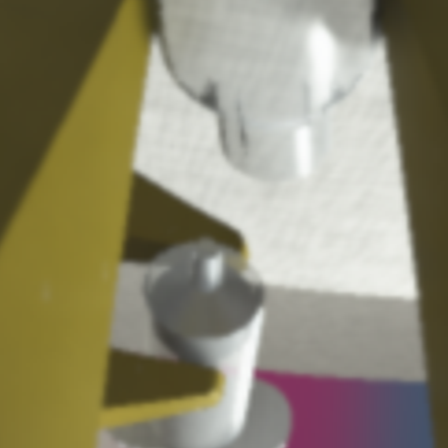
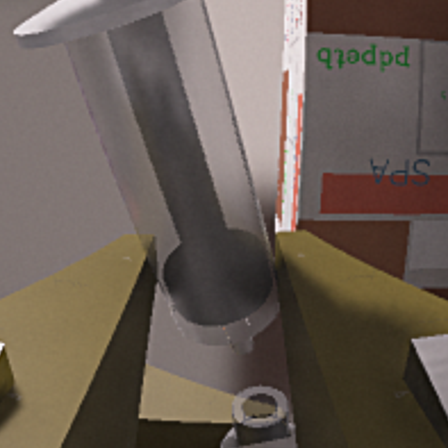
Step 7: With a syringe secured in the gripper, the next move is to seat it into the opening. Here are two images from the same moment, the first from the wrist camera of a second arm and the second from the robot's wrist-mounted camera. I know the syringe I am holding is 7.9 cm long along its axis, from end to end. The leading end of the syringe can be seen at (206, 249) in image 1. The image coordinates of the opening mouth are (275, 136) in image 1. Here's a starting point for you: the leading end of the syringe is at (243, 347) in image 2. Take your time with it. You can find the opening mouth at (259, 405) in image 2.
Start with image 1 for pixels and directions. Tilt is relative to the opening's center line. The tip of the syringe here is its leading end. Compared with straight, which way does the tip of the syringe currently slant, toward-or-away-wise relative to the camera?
Away from the camera
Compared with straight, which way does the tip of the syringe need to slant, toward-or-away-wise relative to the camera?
Toward the camera
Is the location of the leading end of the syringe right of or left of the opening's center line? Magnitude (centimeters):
1.06 cm left
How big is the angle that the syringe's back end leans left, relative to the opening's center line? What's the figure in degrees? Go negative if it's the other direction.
8
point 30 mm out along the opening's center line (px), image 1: (282, 249)
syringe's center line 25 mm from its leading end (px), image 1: (201, 329)
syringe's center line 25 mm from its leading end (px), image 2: (206, 242)
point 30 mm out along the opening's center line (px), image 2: (250, 308)
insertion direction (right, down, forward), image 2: [0.10, 0.96, 0.27]
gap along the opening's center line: 2.95 cm
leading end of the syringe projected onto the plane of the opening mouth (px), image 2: (253, 442)
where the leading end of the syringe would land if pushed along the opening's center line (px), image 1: (182, 138)
